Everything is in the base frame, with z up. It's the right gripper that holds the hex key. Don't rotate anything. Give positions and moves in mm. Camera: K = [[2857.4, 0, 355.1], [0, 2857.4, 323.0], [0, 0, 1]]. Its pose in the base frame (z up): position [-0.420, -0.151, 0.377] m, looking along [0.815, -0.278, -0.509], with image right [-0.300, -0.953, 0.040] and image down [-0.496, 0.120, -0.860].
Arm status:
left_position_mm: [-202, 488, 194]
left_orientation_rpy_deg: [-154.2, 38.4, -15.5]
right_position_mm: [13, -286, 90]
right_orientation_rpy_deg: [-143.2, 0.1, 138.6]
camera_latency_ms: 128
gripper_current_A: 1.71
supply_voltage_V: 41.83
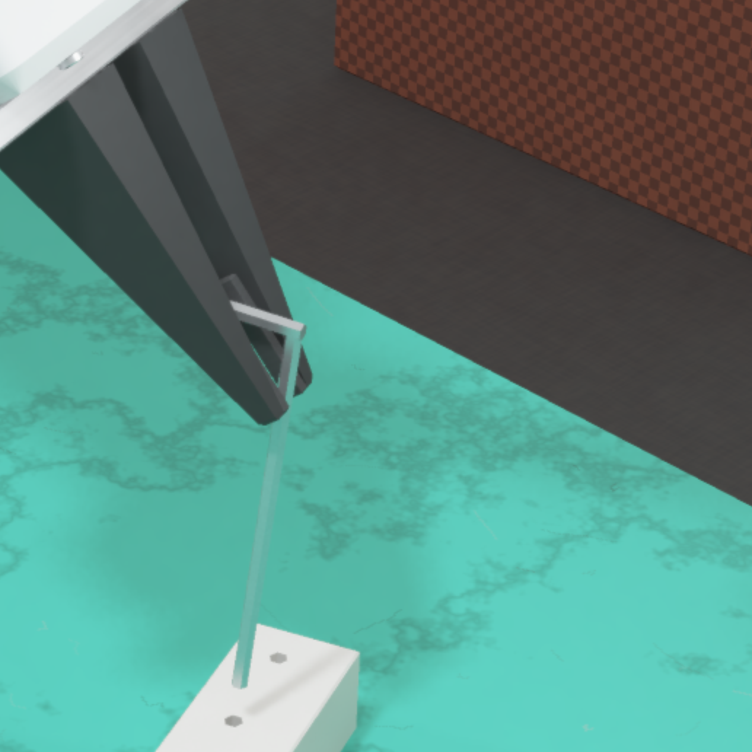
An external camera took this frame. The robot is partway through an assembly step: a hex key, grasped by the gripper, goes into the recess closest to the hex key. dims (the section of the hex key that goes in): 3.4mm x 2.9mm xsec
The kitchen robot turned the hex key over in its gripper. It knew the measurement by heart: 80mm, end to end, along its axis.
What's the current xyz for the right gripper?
[13, -286, 90]

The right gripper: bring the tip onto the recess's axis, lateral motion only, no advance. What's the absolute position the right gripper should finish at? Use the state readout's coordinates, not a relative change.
[13, -285, 90]

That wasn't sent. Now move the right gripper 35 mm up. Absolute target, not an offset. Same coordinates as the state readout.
[13, -286, 125]
